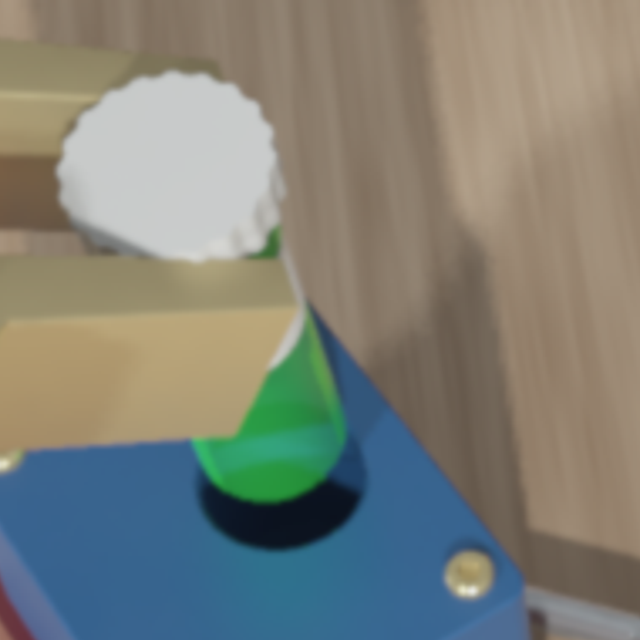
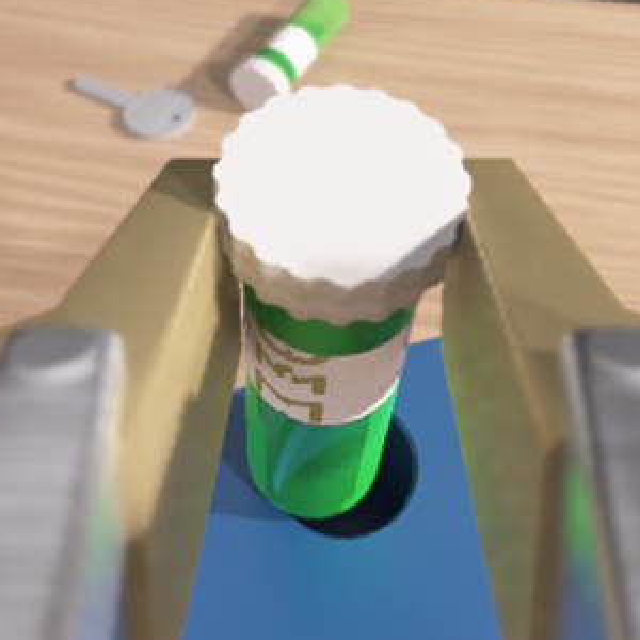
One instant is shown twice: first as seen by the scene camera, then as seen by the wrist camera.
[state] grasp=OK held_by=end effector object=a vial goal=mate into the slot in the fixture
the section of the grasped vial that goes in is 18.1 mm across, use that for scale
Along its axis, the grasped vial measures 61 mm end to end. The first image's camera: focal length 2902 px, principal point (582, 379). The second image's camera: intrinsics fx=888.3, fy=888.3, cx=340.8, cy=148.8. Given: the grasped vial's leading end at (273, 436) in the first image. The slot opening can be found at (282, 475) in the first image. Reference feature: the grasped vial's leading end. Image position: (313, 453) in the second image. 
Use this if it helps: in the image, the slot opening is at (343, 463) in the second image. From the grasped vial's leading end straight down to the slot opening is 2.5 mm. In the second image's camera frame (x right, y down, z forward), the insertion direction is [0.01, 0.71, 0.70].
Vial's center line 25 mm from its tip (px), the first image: (233, 336)
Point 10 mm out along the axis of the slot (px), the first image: (272, 430)
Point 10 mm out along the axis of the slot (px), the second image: (342, 428)
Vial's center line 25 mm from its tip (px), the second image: (322, 369)
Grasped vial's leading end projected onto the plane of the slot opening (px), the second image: (313, 462)
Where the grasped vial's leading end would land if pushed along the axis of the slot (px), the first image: (275, 447)
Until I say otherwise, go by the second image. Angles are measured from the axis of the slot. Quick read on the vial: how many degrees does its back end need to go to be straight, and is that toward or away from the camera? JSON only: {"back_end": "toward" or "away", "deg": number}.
{"back_end": "away", "deg": 4.8}
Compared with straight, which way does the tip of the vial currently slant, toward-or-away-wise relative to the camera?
Away from the camera
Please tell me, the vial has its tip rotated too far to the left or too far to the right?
Too far to the left.
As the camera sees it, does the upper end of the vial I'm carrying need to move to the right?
No
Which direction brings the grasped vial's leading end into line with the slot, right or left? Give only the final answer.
Right
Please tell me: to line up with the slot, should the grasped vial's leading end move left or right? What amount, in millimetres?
4.2 mm right
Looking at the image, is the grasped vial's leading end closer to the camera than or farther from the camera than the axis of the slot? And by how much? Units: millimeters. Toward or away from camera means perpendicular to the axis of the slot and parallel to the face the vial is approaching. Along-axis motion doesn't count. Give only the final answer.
0.4 mm farther
